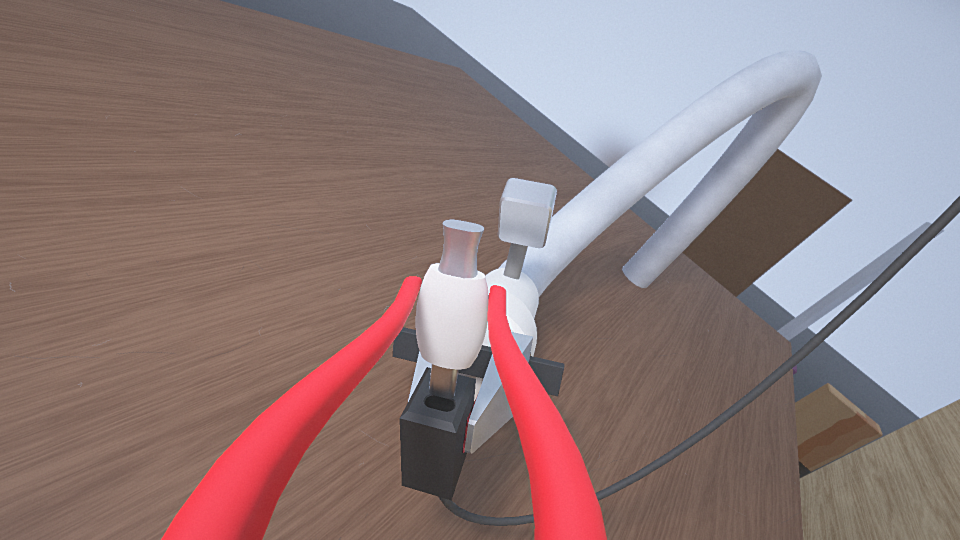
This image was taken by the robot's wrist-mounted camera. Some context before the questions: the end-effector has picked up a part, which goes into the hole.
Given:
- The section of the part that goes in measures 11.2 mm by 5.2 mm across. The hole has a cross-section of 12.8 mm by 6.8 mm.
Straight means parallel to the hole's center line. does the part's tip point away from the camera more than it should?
no
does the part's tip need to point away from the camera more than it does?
yes
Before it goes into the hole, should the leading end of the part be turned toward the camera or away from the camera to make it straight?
away
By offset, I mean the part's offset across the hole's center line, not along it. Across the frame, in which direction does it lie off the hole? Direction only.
right
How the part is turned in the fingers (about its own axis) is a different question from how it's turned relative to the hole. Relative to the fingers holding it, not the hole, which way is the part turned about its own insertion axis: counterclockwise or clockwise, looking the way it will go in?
Clockwise
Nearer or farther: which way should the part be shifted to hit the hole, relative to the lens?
Nearer
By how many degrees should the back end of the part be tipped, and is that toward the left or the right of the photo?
4°, toward the left.
